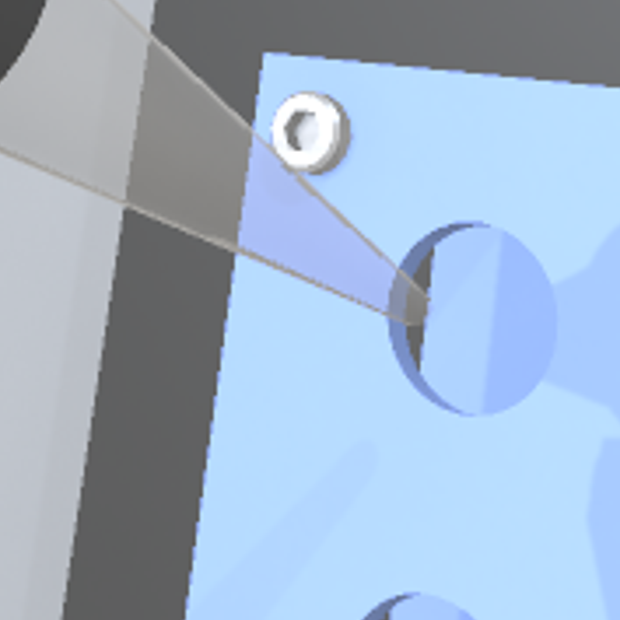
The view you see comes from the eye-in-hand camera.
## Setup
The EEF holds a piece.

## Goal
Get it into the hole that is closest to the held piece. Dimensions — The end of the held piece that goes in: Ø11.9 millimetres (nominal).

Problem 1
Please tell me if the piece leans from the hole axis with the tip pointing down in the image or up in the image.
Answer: down

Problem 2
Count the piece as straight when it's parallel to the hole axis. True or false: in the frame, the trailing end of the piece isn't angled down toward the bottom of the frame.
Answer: True

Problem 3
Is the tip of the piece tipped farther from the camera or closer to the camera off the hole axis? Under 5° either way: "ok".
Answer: ok

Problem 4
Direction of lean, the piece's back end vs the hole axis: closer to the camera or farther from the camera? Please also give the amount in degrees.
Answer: 1° closer

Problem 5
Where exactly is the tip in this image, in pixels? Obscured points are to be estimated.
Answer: (414, 308)

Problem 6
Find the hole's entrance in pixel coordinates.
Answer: (469, 317)

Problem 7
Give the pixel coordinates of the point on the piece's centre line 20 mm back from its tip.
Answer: (250, 200)

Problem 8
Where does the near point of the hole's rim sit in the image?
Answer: (557, 332)

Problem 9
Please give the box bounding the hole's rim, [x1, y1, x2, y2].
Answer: [387, 221, 557, 415]

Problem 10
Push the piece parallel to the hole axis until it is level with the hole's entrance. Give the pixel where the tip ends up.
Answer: (469, 317)

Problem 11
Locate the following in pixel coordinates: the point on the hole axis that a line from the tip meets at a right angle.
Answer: (415, 308)

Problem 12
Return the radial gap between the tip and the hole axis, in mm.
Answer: 0.0
